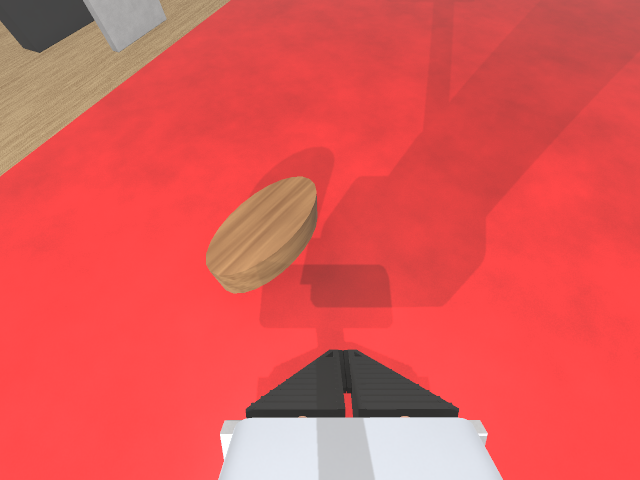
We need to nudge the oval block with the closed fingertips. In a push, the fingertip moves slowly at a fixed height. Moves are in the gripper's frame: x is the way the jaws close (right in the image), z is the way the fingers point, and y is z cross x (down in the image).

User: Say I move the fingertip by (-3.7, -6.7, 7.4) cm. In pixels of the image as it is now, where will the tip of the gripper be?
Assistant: (282, 197)

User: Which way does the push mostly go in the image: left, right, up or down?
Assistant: up

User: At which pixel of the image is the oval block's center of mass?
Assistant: (268, 233)

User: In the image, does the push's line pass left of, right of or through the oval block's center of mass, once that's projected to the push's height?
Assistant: Right of it

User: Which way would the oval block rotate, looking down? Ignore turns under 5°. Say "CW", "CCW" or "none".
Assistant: CCW

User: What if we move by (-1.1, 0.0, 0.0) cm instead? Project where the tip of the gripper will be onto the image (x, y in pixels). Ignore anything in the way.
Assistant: (322, 352)

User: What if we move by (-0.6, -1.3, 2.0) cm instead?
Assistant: (330, 309)

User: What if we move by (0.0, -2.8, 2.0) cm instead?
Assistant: (341, 284)
